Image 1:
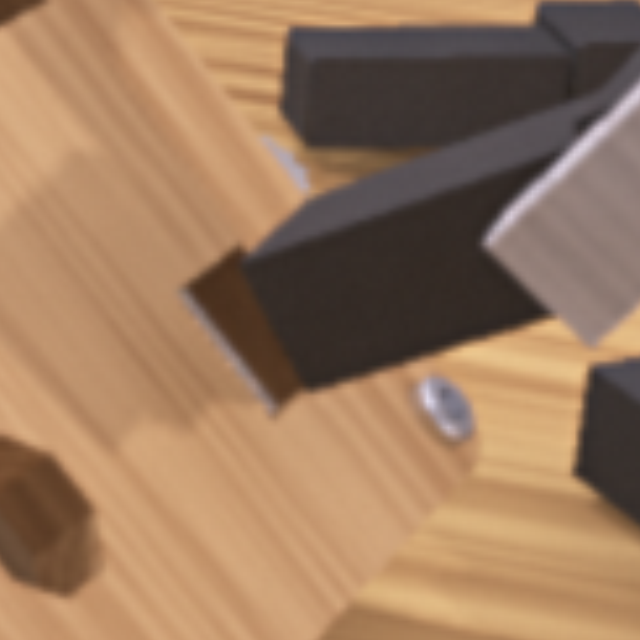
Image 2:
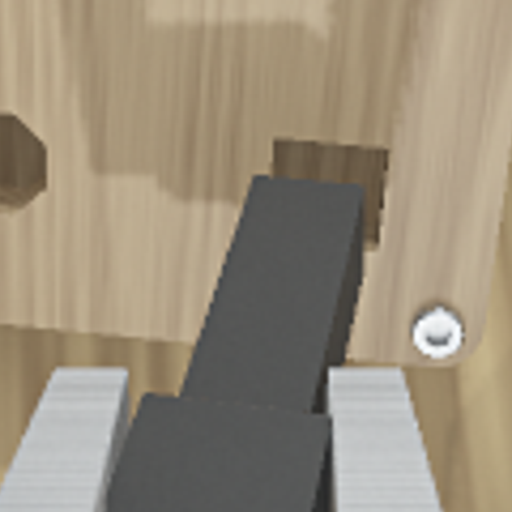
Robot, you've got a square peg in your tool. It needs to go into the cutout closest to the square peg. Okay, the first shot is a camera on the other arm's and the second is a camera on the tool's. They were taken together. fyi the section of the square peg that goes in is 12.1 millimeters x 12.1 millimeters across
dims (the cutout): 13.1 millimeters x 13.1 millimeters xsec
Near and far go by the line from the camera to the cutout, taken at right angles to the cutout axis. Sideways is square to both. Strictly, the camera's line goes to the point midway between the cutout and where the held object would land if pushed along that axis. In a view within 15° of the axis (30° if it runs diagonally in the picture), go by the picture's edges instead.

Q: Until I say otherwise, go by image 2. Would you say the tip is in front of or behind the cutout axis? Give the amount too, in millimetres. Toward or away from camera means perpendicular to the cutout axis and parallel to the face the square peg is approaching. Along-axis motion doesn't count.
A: 0.0 mm
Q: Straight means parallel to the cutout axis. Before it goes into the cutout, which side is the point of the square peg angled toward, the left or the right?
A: It's angled toward the right.
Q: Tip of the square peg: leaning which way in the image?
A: Right
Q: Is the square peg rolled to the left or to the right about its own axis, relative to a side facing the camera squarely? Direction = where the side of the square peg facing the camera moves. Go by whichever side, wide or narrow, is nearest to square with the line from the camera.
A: left
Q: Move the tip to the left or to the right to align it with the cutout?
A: right
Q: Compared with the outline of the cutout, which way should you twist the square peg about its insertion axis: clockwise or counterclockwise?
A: Twist it clockwise.
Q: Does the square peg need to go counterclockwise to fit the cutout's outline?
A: No
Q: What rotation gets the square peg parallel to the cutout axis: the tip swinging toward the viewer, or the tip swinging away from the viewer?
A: away
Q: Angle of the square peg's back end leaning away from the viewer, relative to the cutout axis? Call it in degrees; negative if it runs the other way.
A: 15
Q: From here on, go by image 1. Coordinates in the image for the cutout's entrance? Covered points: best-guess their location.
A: (256, 330)
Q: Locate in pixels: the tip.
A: (300, 298)
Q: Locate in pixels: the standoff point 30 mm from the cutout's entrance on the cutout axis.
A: (520, 130)
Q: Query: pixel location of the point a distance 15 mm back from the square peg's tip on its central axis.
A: (448, 248)
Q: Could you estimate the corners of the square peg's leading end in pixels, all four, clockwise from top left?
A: (239, 271), (299, 214), (357, 323), (301, 383)
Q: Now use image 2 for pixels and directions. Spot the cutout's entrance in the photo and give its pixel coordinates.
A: (326, 195)
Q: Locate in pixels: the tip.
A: (311, 218)
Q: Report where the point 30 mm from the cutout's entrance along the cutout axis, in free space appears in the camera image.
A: (315, 331)
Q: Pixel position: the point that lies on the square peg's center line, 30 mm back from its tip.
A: (254, 424)
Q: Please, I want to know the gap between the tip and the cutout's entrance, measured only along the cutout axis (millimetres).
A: 6.1 mm
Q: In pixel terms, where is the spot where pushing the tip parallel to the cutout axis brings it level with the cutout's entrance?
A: (314, 194)
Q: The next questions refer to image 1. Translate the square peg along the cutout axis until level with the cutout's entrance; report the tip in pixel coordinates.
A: (249, 336)
